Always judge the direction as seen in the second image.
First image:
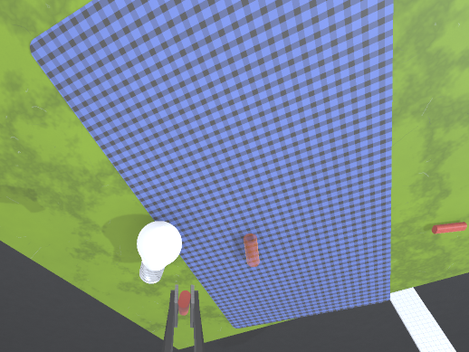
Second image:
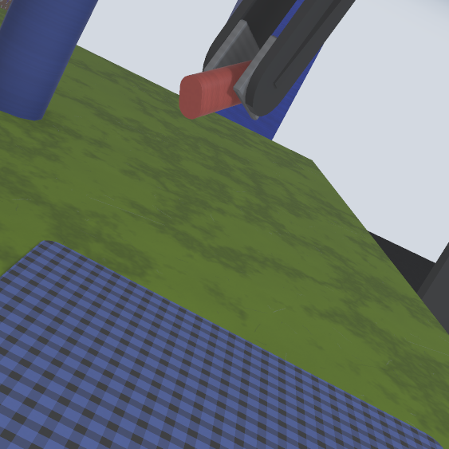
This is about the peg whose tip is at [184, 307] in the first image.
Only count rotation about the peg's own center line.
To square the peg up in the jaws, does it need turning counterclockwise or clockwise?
Clockwise
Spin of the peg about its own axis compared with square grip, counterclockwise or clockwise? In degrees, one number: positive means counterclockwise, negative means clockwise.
15
